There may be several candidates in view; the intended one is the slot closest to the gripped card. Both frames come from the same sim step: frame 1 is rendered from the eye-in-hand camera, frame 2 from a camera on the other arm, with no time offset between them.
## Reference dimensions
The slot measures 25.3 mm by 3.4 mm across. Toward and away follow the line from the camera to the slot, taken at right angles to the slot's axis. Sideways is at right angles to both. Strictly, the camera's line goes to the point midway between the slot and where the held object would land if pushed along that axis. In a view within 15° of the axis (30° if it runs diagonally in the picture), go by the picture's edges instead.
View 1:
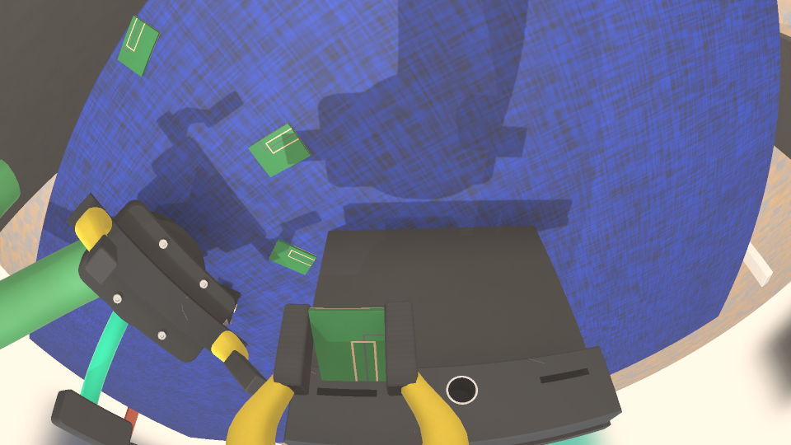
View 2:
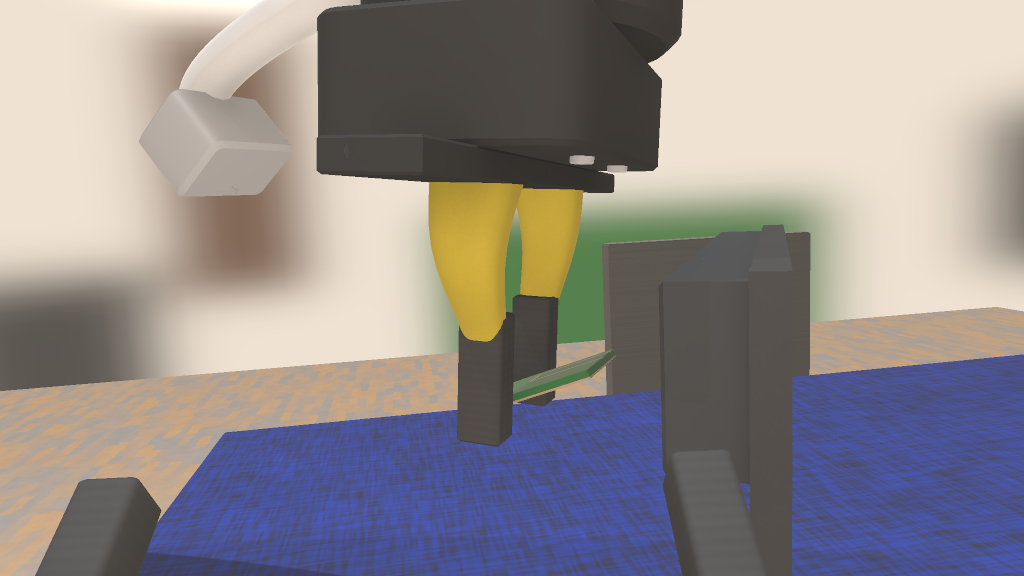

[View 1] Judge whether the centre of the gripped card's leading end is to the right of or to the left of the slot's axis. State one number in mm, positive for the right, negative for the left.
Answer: +5
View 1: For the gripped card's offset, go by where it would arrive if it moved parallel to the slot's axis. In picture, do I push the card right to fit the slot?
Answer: No
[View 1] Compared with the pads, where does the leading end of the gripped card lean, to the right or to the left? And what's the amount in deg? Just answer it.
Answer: 1° left
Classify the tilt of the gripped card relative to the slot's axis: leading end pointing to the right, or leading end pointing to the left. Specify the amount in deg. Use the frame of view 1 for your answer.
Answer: 8° left
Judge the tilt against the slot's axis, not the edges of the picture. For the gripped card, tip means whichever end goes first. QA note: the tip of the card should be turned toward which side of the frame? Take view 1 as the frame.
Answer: Right
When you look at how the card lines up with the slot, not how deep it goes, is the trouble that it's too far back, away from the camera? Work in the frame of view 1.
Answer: No
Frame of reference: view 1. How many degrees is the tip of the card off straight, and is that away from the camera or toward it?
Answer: 18°, toward the camera
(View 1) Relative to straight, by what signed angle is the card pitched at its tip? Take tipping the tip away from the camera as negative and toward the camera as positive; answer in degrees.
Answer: +18°
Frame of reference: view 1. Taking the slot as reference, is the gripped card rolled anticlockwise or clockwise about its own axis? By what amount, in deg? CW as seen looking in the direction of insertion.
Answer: 2° anticlockwise
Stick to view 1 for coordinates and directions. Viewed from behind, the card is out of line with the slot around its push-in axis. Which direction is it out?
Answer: Counterclockwise
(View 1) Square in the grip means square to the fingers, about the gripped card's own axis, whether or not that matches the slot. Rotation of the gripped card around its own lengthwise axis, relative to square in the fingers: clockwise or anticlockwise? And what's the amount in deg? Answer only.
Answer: 0°
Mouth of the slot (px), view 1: (346, 392)
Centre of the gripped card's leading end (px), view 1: (354, 379)
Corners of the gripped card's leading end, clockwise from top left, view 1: (322, 376), (387, 377), (387, 381), (321, 380)
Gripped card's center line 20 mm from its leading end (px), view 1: (349, 338)
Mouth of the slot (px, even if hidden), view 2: (678, 377)
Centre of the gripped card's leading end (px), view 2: (602, 362)
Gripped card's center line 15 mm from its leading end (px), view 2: (546, 381)
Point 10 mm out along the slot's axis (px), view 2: (631, 375)
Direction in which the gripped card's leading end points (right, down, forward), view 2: [0.86, -0.34, -0.39]
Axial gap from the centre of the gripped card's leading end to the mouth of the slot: 18 mm
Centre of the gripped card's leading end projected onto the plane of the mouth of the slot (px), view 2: (681, 365)
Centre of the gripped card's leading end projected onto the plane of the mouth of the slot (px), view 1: (359, 395)
